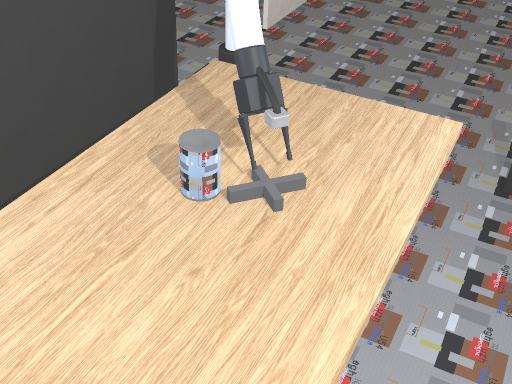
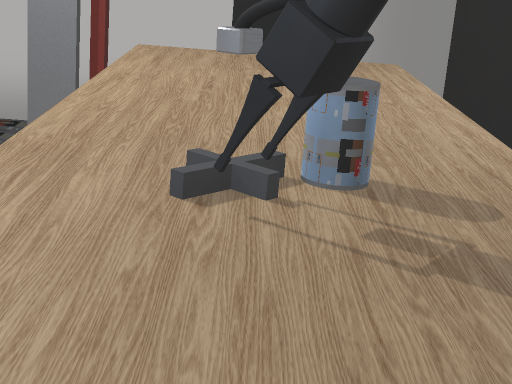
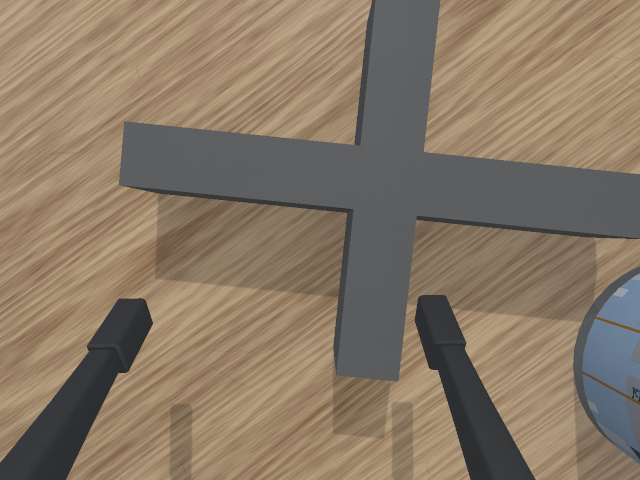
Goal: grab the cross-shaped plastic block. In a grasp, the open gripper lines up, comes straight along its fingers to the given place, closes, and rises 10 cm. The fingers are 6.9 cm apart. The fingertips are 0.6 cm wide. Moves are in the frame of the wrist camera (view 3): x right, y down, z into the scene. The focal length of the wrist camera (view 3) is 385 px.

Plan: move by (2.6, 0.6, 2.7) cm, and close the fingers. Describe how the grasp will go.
It's held firmly, and lifts cleanly.

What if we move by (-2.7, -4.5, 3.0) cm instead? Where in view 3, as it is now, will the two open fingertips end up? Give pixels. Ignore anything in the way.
(109, 161) and (314, 159)

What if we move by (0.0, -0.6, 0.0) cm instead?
(150, 286) and (415, 283)

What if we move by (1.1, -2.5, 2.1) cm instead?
(215, 218) and (436, 215)

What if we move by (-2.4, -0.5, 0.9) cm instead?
(79, 288) and (323, 286)
